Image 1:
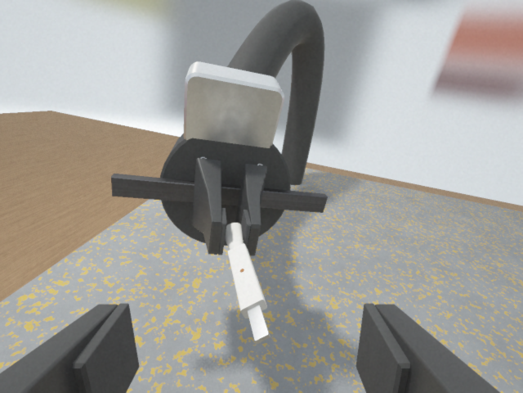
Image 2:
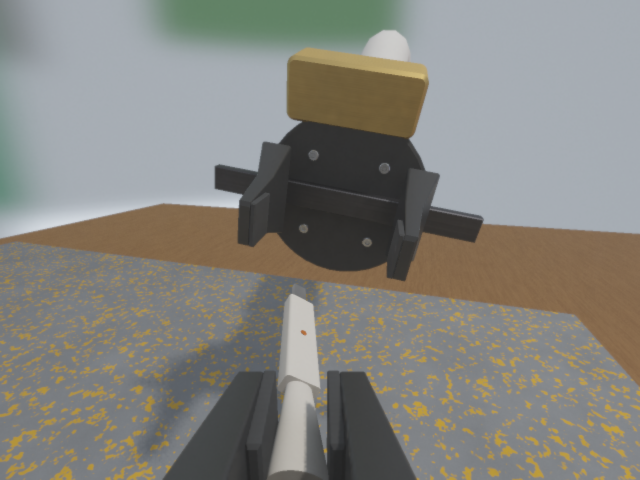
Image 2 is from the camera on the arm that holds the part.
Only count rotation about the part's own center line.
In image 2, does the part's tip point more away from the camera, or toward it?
Away
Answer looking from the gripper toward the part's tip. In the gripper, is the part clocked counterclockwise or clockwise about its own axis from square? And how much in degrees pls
Clockwise, 31 degrees
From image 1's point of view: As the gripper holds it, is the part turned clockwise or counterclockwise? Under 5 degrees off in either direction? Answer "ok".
Counterclockwise
